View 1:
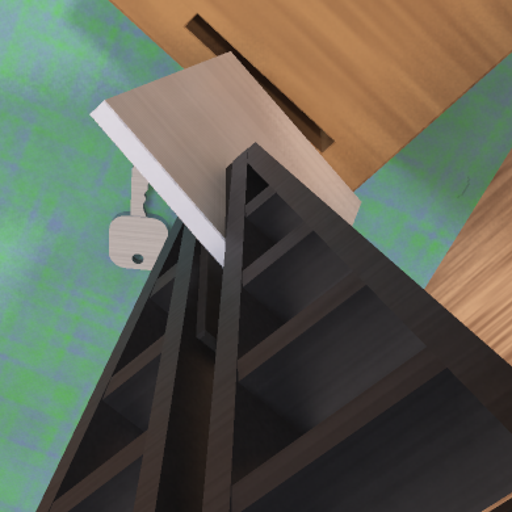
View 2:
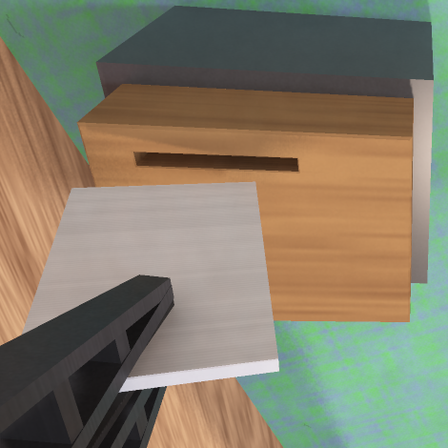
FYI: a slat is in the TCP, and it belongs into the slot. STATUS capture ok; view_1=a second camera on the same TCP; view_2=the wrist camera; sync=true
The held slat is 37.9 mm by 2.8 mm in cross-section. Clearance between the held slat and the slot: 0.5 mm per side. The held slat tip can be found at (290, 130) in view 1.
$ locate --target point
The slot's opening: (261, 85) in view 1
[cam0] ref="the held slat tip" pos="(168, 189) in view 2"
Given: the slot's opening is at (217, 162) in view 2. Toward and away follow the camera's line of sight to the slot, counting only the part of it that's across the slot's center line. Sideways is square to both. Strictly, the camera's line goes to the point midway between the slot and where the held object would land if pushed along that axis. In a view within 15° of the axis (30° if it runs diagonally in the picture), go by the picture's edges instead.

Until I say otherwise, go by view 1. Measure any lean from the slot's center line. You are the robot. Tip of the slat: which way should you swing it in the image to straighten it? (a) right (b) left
b

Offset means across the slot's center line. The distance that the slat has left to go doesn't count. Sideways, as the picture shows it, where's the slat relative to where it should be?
Too far right

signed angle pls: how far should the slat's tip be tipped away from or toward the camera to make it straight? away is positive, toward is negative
-10°

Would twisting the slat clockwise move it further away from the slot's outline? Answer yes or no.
Yes

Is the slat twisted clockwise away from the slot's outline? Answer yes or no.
Yes

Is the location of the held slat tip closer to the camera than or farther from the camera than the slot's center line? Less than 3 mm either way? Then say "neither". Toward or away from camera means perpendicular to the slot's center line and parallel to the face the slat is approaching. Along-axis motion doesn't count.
farther

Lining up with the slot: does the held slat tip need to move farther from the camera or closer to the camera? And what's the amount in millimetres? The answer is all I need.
closer, 4.3 mm
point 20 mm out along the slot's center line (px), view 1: (258, 119)
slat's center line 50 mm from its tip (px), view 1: (227, 195)
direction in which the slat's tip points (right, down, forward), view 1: [0.24, -0.19, 0.95]
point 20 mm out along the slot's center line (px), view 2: (193, 200)
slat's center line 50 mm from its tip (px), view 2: (156, 323)
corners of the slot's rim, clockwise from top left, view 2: (132, 152), (297, 158), (298, 172), (136, 166)
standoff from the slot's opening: 13.6 mm
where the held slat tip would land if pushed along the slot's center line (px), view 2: (186, 164)
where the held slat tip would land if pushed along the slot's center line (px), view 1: (290, 106)

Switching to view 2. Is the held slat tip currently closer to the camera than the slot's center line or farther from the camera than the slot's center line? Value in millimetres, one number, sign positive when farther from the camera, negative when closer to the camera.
5.2

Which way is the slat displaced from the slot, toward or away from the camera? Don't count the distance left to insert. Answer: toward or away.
away

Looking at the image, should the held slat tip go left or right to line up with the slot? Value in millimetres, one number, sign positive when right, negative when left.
5.5

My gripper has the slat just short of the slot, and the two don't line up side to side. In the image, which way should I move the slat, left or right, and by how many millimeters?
Right, 5.5 mm
